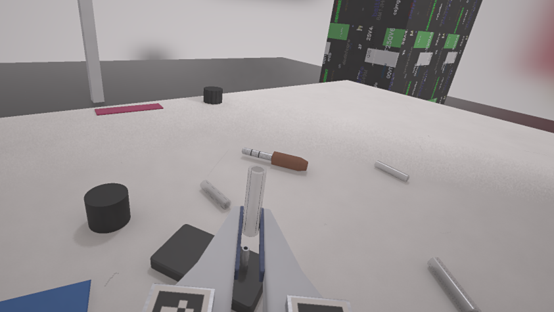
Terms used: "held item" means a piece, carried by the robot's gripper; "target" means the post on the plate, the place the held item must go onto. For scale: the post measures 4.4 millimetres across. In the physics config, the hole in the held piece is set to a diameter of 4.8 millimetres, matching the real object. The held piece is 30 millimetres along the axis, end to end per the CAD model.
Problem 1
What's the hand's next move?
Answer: Move the piece 1.2 mm left and 9.8 mm away from the camera. Then slide it straight on.

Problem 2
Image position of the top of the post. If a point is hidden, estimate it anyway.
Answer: (245, 248)

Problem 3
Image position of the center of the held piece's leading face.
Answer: (250, 231)

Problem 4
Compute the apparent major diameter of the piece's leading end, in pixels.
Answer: 17 px

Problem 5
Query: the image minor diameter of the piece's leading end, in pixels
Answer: 12 px

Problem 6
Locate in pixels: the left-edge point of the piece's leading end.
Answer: (241, 230)

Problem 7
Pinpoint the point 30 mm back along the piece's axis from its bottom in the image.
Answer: (257, 169)

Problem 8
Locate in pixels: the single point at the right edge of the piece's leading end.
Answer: (258, 232)

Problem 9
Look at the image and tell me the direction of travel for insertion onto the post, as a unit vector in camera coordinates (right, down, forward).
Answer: [-0.09, 0.92, 0.39]

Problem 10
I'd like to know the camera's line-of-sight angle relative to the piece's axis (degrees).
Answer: 50°

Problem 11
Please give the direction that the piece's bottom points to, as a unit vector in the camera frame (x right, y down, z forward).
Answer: [-0.10, 0.93, 0.36]

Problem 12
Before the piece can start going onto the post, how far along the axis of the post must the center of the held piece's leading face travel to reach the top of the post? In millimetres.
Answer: 19.4 mm

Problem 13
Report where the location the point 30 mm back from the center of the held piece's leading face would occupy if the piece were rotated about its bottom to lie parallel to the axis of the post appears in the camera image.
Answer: (256, 170)

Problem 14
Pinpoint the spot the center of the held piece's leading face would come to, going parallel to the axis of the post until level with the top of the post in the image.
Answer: (246, 265)

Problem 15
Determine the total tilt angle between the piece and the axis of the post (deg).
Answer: 2°
